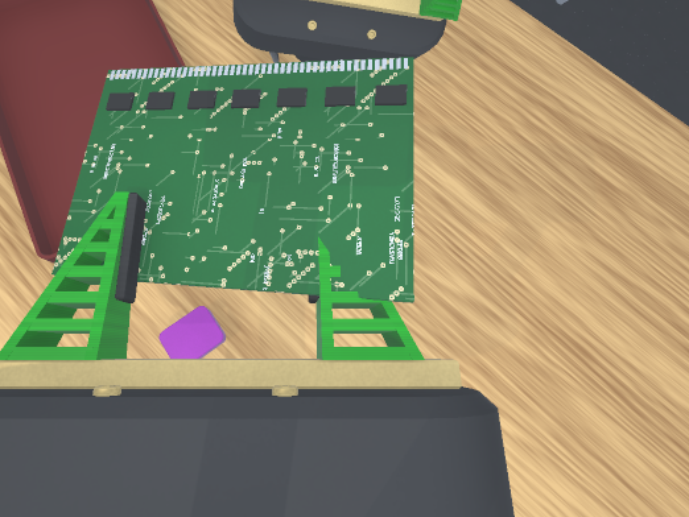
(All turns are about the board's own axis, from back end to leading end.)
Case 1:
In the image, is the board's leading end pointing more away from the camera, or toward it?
away

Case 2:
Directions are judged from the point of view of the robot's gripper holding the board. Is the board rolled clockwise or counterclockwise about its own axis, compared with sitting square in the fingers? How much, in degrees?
11° counterclockwise
